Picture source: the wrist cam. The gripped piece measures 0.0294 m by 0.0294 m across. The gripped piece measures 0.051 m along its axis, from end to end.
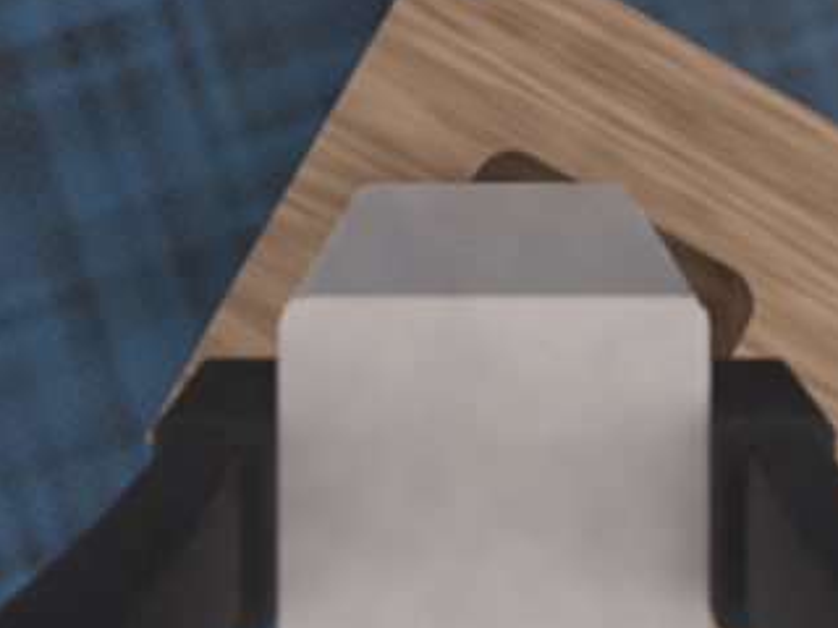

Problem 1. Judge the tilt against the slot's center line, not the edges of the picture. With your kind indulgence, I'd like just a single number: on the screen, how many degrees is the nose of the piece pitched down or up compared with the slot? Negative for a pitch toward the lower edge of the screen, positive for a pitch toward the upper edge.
+3°

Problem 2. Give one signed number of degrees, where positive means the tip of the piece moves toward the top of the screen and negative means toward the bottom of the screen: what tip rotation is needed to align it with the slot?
-3

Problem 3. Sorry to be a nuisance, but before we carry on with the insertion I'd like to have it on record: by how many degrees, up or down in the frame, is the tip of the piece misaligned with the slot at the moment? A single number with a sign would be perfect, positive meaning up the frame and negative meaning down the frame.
+3°

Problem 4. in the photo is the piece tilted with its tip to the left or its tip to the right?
right

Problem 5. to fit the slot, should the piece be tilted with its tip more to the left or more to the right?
left

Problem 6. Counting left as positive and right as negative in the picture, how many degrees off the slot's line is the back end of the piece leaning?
4°

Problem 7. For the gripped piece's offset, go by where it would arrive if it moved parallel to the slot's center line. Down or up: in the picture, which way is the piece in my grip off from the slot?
up

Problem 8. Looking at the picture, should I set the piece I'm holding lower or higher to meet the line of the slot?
lower

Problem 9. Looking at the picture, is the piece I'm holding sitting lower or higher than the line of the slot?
higher

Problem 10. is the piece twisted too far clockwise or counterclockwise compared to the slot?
counterclockwise

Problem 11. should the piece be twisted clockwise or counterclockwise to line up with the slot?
clockwise

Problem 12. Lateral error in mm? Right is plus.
-7 mm

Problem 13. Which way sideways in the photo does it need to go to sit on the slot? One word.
right

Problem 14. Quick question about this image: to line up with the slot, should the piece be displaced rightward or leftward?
It should be displaced rightward.
